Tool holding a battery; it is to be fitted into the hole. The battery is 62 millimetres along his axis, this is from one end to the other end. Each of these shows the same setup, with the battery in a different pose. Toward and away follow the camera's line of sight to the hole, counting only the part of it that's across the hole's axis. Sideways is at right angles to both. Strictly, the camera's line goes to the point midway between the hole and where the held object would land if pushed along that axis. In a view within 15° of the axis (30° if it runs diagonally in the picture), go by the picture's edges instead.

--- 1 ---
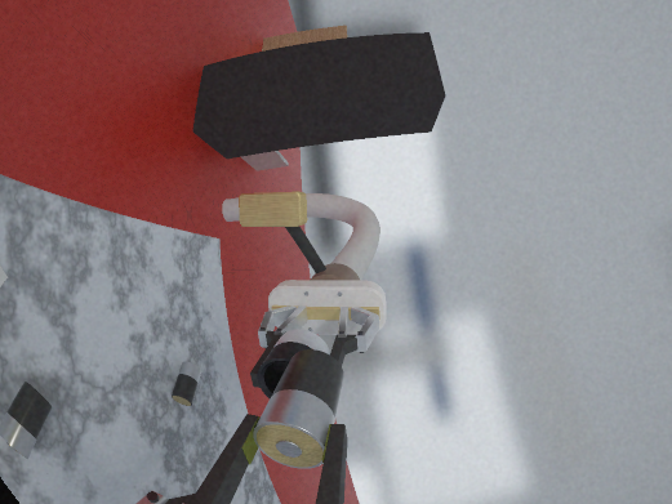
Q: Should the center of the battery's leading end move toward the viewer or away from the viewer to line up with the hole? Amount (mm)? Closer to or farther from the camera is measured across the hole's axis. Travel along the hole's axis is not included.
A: 21.2 mm away
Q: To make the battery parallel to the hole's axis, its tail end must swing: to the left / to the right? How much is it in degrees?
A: 0 degrees
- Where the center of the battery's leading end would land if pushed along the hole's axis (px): (317, 370)

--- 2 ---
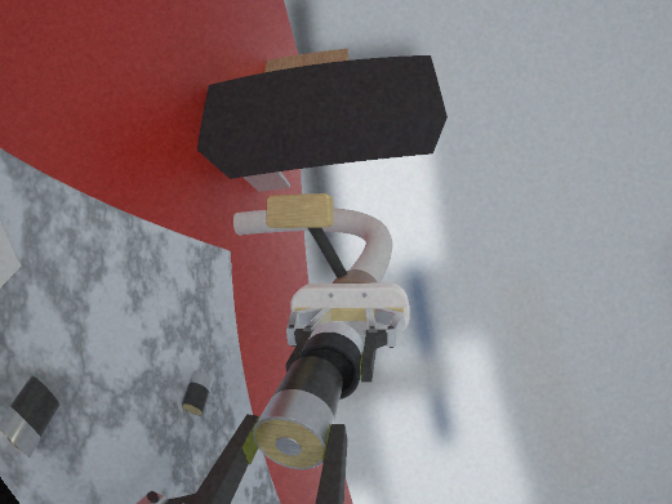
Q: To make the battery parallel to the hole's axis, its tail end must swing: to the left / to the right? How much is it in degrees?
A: 0 degrees
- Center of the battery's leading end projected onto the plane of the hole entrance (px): (318, 373)

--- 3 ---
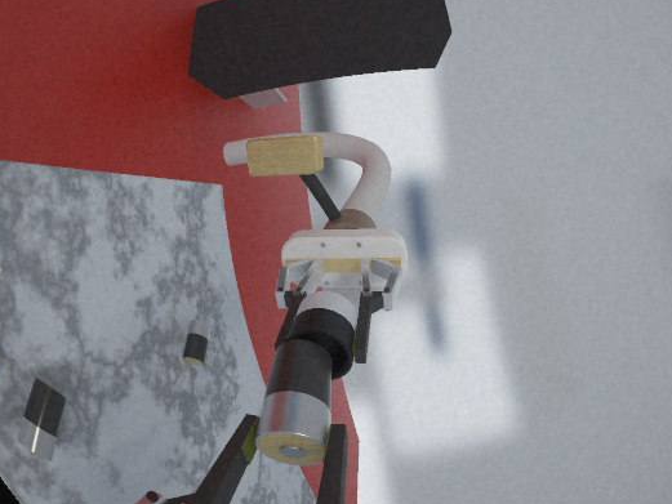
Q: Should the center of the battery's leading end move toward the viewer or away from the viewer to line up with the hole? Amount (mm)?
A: 2.8 mm toward
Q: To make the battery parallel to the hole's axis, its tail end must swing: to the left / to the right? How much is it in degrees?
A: 5 degrees left
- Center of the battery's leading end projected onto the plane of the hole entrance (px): (304, 356)

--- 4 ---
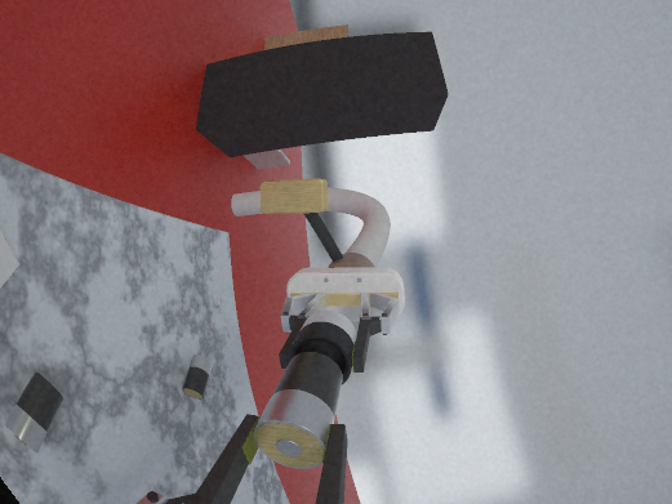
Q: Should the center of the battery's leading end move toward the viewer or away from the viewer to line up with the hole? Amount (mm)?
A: 0.0 mm
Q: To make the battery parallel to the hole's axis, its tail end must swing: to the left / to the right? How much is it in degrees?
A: 0 degrees
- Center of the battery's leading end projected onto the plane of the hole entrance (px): (318, 364)

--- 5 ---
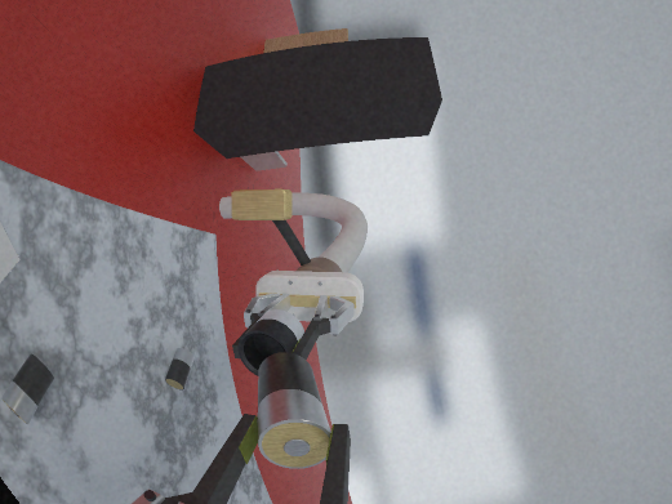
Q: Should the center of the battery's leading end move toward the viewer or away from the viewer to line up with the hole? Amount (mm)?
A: 21.8 mm away
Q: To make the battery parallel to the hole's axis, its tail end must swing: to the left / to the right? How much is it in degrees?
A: 16 degrees left
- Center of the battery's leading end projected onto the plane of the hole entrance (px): (299, 350)

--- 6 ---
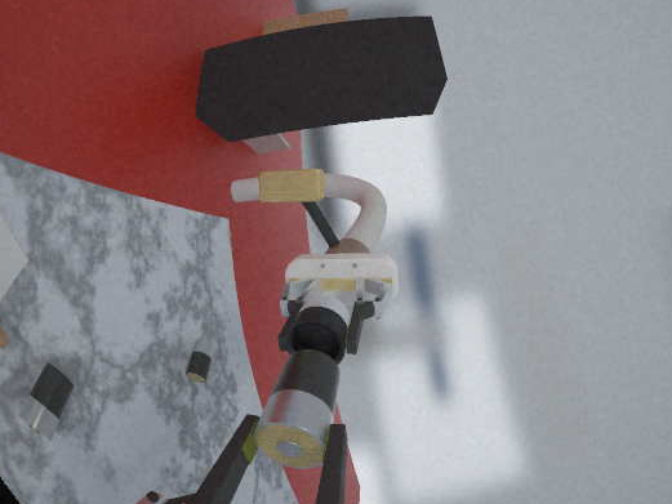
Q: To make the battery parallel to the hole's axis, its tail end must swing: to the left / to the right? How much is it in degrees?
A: 1 degree left
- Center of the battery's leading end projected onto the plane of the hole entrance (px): (320, 347)
